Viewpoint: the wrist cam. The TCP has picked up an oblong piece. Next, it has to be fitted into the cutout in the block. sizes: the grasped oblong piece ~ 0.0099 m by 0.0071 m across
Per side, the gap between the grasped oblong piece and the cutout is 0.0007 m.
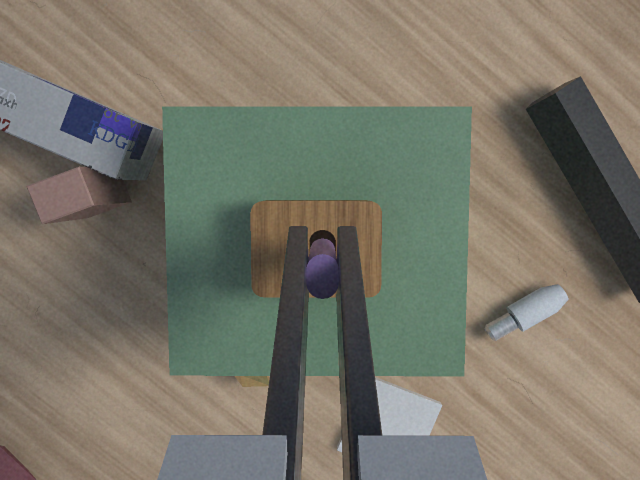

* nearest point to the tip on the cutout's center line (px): (322, 253)
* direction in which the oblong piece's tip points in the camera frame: [0.00, -0.10, 1.00]
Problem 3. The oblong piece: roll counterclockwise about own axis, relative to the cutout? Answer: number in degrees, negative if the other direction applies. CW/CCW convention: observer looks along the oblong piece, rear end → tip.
0
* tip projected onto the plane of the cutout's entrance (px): (322, 250)
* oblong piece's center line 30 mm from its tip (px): (322, 272)
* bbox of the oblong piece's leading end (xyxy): [310, 238, 335, 272]
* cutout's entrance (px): (322, 248)
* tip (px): (322, 255)
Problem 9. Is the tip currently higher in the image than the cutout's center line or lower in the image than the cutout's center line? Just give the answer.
lower
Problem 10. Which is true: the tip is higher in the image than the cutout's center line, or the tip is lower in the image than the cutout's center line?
lower
